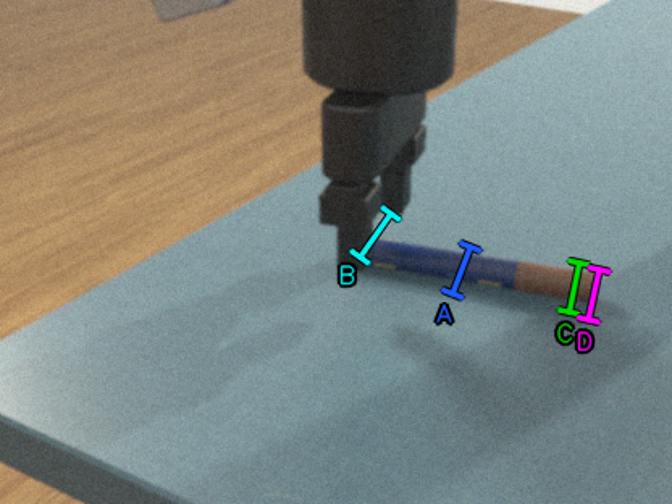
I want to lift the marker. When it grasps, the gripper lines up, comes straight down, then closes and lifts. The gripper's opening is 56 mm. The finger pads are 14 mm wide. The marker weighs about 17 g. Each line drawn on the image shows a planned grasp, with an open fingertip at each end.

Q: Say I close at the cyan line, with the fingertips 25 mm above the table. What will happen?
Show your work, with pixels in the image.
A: Open fingertips: [360, 257] and [390, 213]
Way in: clear.
Between the pads: nothing. They close 9 mm short of it.
Answer: The fingers miss it, and close on air.
